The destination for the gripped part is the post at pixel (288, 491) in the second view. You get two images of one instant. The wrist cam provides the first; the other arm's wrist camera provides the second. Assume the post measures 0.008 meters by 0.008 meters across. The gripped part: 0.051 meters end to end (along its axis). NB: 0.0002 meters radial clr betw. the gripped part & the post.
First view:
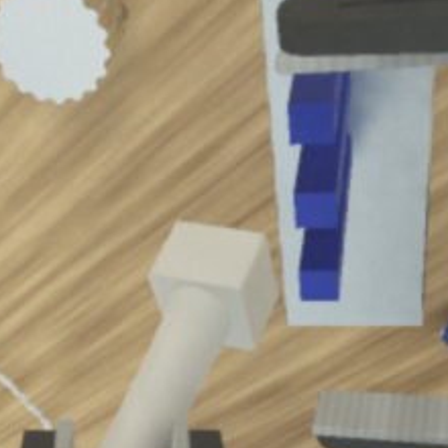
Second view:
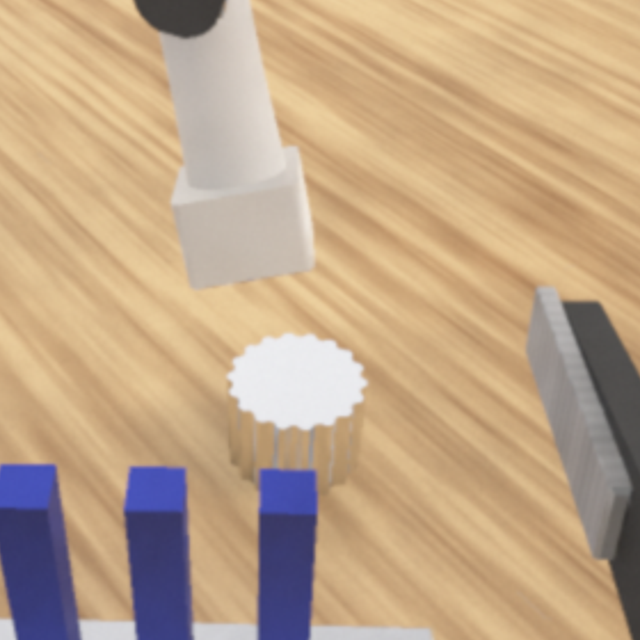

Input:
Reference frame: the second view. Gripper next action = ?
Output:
Tilt the gripped part's tail end 12° right and 15° closer to the camera, pivoting on its leading end. Shift the gripped part 5.2 mm right and 10.9 mm closer to the camera. Then guide it straight on.
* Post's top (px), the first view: [310, 124]
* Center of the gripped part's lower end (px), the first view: [228, 259]
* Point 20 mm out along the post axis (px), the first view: [301, 187]
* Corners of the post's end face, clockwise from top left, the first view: [286, 105], [333, 102], [334, 143], [289, 145]
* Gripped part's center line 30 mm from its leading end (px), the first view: [155, 408]
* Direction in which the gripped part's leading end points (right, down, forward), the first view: [0.41, -0.81, 0.42]
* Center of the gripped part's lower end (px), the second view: [253, 257]
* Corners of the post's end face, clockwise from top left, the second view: [259, 468], [316, 469], [317, 514], [258, 513]
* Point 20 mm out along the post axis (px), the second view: [291, 385]
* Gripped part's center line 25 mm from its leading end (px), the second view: [214, 67]
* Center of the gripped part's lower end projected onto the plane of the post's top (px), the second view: [252, 432]
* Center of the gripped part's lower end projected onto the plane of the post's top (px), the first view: [252, 152]
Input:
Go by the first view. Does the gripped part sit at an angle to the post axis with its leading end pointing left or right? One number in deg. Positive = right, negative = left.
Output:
12
